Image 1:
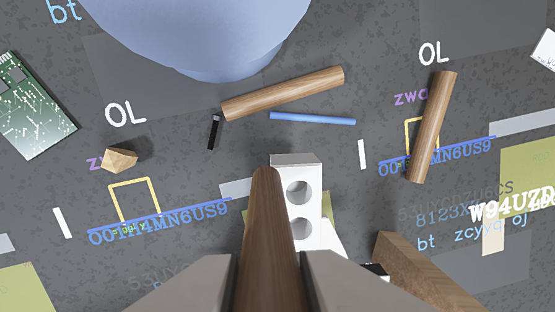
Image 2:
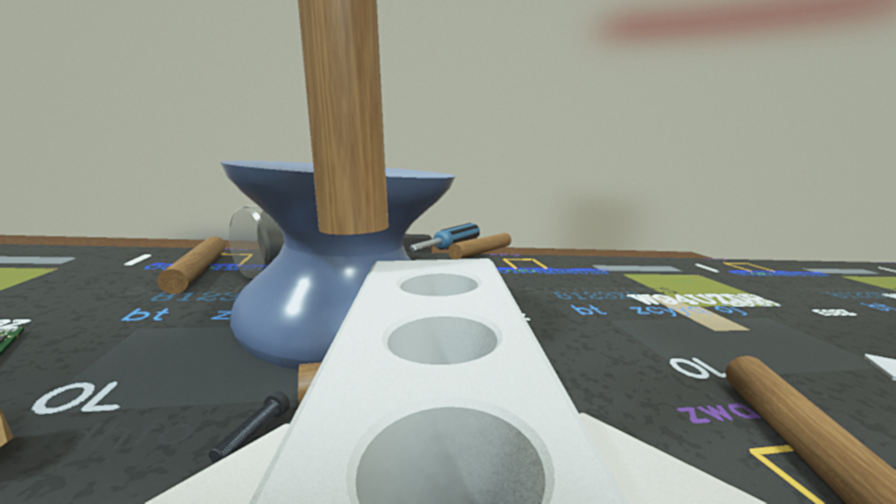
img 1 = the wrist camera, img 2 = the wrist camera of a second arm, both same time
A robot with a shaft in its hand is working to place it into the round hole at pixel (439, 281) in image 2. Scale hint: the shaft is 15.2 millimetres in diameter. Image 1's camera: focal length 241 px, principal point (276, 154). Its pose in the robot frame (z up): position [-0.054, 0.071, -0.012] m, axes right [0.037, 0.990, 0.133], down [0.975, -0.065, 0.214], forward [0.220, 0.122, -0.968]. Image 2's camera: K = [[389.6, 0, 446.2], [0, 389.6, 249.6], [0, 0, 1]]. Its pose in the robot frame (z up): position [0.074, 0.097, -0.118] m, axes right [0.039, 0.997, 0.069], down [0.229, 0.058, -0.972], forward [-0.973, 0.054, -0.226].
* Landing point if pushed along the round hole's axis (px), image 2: (357, 266)
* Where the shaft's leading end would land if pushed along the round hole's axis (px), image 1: (266, 174)
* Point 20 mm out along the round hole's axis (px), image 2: (437, 180)
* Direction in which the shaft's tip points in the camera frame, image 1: [-0.05, -0.23, 0.97]
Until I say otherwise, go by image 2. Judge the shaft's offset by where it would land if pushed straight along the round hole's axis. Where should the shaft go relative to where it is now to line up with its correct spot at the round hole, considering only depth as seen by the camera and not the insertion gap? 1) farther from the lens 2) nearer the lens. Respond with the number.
2
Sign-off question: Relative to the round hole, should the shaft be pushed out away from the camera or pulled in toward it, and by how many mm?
In toward the camera, 15 mm
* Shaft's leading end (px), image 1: (266, 179)
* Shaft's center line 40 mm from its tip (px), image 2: (340, 31)
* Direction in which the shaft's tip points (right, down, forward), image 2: [0.01, 0.97, 0.24]
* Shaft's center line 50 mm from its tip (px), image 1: (267, 228)
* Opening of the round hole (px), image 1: (299, 193)
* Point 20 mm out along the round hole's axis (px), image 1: (304, 208)
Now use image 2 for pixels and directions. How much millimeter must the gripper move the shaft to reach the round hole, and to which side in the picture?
17 mm to the right
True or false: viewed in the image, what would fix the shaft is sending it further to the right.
True
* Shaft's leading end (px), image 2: (354, 227)
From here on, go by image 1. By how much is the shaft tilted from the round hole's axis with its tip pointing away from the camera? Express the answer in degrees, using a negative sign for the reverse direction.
0
